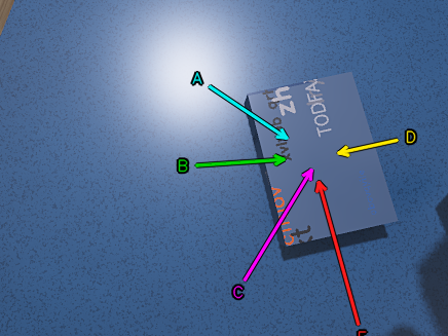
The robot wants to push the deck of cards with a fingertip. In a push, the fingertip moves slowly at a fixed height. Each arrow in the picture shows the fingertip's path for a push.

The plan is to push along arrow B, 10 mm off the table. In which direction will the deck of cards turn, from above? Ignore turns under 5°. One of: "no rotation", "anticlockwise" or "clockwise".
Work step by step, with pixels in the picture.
The push goes from (196, 165) to (283, 159).
In the picture, it goes mostly right.
The center of mass is at (315, 157).
The push's line passes through the center of mass.
Pushing right, through the center of mass, slides it with almost no turn.
Answer: no rotation
